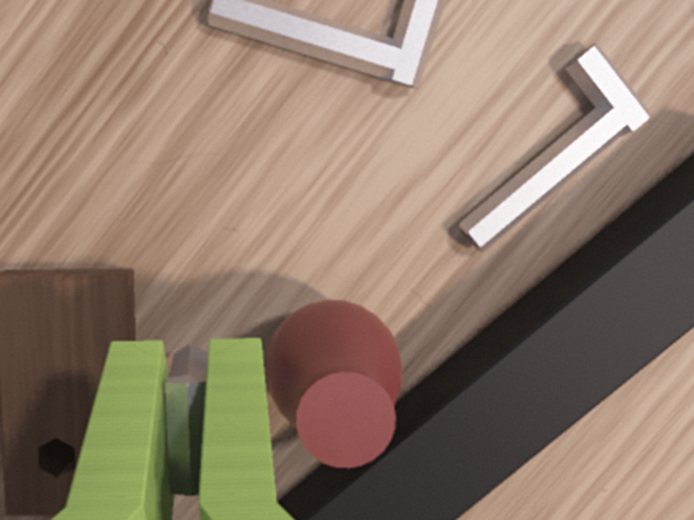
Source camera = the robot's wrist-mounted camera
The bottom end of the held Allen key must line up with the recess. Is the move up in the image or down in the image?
down
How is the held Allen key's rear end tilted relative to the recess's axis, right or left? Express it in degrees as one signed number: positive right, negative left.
5
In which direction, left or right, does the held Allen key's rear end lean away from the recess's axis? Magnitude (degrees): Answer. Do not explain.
5 degrees right
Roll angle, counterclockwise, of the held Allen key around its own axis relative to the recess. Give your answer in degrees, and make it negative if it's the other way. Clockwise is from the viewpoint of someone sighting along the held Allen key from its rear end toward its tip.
1
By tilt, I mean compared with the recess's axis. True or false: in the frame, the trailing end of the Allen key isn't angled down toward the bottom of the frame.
True
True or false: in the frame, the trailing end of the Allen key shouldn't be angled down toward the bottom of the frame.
False
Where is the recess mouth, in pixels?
(56, 457)
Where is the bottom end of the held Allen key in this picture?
(191, 361)
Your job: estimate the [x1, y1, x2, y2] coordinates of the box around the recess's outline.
[37, 438, 75, 477]
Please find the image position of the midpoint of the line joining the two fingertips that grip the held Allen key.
(193, 396)
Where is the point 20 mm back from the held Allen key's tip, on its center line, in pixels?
(189, 382)
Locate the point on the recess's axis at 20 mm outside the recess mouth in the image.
(26, 497)
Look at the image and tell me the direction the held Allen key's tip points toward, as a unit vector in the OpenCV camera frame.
[-0.10, -0.13, 0.99]
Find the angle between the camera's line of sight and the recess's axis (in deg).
23
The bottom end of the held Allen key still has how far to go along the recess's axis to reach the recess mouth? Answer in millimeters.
0.5 mm
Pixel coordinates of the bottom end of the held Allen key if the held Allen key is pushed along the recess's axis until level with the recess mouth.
(191, 361)
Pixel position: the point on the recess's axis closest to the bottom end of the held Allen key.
(56, 458)
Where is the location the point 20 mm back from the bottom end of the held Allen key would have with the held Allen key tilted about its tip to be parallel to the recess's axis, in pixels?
(178, 389)
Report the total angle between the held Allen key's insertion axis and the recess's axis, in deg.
6
